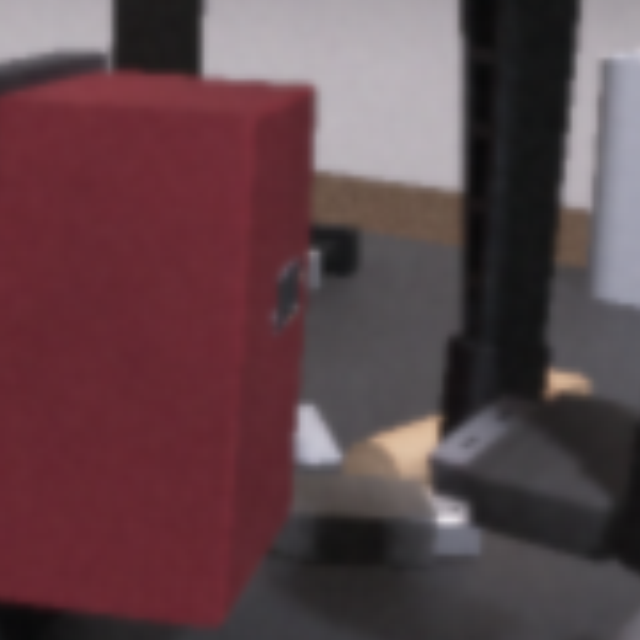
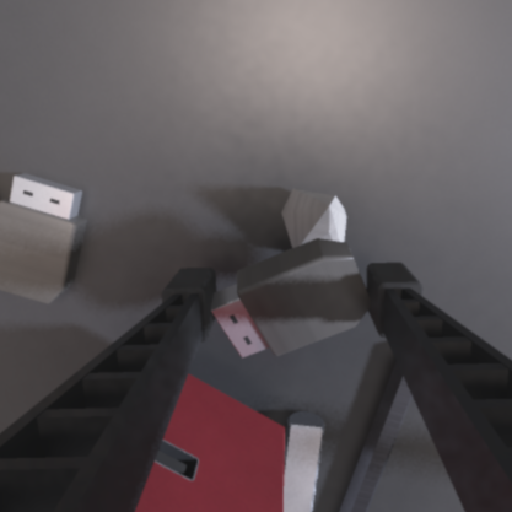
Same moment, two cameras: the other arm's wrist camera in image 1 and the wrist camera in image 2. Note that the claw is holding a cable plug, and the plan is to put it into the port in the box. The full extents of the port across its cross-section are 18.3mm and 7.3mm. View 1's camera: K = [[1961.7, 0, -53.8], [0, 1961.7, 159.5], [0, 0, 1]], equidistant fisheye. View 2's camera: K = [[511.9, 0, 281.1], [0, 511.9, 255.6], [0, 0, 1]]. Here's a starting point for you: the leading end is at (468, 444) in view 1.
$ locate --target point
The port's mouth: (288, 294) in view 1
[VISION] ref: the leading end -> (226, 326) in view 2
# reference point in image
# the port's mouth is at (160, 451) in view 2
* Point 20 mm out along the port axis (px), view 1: (434, 307)

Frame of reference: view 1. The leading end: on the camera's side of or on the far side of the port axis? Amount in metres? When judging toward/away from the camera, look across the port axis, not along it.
0.0046 m to the far side

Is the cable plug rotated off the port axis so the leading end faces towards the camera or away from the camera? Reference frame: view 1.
Away
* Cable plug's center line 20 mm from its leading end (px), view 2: (300, 297)

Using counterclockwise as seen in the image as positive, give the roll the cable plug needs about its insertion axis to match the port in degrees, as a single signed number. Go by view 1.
-19
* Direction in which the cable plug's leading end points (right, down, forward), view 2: [-0.92, 0.37, 0.14]
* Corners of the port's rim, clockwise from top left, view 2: (129, 422), (198, 459), (192, 480), (119, 442)
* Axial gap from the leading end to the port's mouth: 0.0262 m
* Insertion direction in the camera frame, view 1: [-0.94, -0.07, 0.33]
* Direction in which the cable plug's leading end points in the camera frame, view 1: [-0.59, -0.10, 0.80]

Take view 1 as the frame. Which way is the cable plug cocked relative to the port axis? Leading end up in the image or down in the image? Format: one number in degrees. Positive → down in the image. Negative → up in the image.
-6

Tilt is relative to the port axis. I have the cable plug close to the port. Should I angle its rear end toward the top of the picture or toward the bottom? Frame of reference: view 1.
Top
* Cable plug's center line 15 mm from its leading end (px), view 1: (556, 466)
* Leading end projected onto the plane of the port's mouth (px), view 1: (280, 426)
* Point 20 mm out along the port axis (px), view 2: (204, 384)
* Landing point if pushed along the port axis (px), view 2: (175, 405)
